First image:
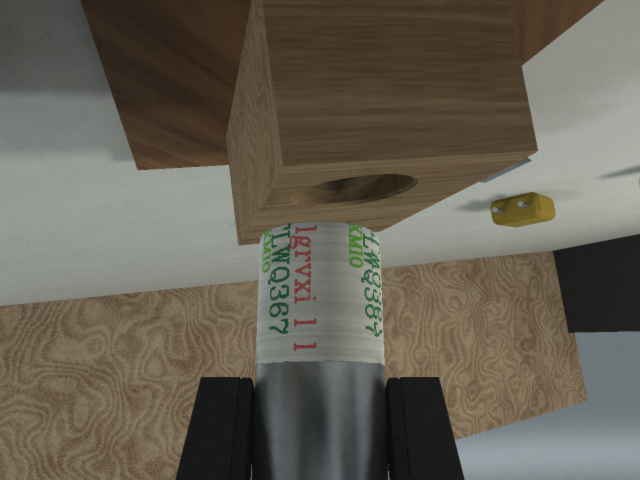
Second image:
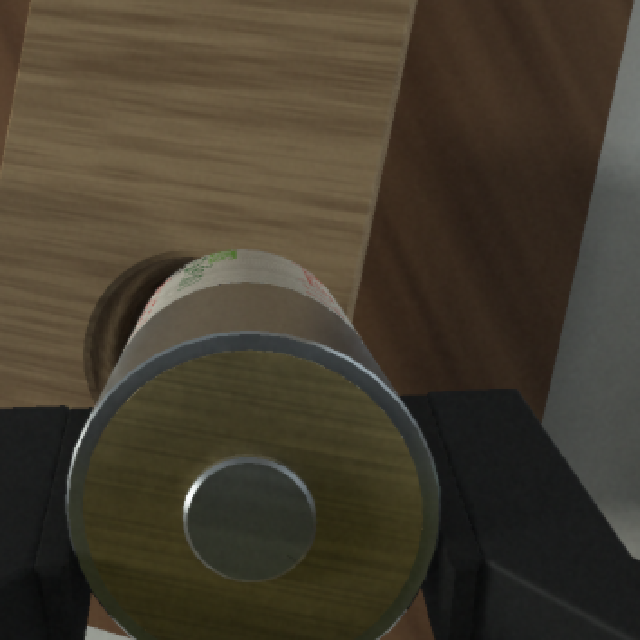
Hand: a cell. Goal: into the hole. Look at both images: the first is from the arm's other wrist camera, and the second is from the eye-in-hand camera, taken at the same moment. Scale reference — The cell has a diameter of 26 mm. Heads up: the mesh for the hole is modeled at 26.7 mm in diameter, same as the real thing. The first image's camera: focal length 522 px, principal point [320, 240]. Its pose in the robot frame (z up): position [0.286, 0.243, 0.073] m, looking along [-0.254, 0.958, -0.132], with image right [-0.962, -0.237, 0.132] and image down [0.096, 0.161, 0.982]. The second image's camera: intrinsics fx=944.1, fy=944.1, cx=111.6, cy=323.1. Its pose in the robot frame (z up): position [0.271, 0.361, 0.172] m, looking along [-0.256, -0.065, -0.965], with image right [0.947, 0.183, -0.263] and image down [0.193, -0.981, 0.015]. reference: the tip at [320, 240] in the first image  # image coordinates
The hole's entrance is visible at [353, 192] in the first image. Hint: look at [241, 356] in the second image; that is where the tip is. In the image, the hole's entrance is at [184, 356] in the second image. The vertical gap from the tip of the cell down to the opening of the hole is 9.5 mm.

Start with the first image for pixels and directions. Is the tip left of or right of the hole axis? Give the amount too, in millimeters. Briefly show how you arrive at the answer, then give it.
Tip at [320, 240], hole at [353, 192]
Gap along the axis ≈ 9.5 mm
Pushed straight in, it lands at [314, 197]
Its miss has a component of 39.8 px left
Scale that way ≈ 4.53 px/mm
Offset = 39.8 / 4.53 = 8.8 mm
Answer: 8.8 mm left
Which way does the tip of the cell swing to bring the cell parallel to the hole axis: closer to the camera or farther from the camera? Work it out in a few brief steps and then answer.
If it were straight, the cell would be seen about 82° from end-on
It's seen about 72° from end-on
Its rear end leans 82 - 72 = 10° closer to the camera, so its tip points farther from the camera
Answer: closer
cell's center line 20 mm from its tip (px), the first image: [320, 332]
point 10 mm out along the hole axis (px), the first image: [360, 236]
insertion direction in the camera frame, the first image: [-0.13, -0.98, 0.13]
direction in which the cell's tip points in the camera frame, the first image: [0.00, -0.95, 0.31]
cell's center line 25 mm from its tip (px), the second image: [244, 414]
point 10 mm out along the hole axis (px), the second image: [169, 360]
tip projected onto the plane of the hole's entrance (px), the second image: [250, 352]
